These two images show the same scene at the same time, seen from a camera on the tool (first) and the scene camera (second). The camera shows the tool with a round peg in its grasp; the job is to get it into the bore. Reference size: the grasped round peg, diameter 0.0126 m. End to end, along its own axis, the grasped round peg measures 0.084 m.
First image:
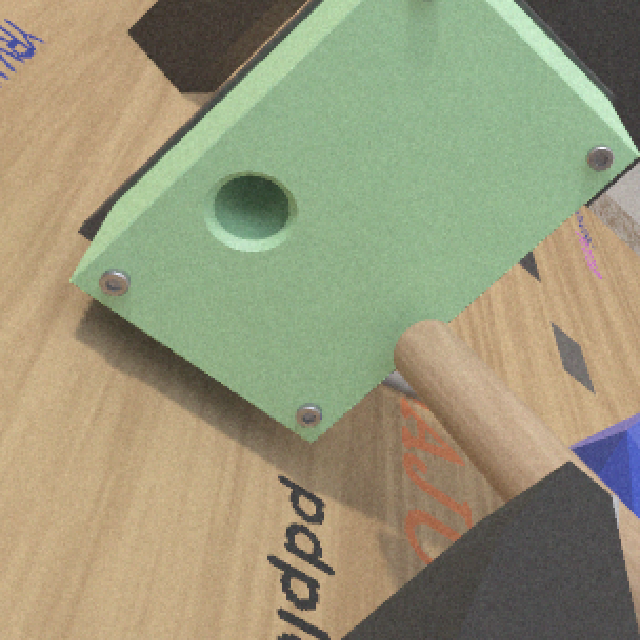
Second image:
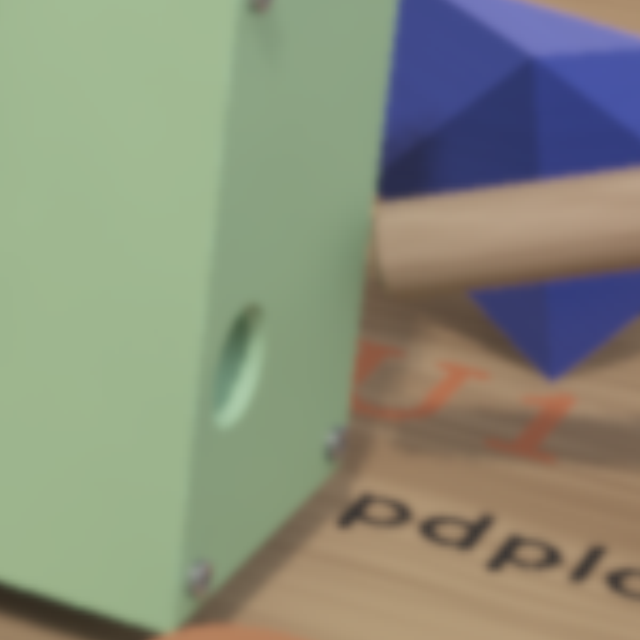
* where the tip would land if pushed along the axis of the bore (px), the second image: [366, 248]
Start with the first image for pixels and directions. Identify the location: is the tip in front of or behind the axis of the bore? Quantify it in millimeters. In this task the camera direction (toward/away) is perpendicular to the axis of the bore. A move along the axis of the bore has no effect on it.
25.1 mm behind
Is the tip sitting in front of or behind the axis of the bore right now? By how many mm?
25.1 mm behind
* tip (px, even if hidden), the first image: [422, 347]
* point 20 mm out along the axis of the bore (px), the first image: [233, 269]
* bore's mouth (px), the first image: [250, 212]
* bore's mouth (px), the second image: [239, 365]
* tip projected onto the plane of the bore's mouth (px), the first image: [422, 341]
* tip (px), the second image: [381, 252]
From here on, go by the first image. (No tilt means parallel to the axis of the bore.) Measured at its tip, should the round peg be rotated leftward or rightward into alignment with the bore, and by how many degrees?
Rightward, 20°
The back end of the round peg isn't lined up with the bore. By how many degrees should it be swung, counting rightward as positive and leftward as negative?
-20°
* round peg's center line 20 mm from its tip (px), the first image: [466, 396]
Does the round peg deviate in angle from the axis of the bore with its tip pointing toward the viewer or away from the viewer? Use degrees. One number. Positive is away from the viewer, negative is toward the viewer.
9
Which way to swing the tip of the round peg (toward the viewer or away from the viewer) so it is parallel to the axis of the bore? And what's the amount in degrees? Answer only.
9° toward
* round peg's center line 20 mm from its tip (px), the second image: [537, 232]
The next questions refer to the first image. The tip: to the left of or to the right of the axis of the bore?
right
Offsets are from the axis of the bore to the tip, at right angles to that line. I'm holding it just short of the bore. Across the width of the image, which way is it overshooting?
To the right.
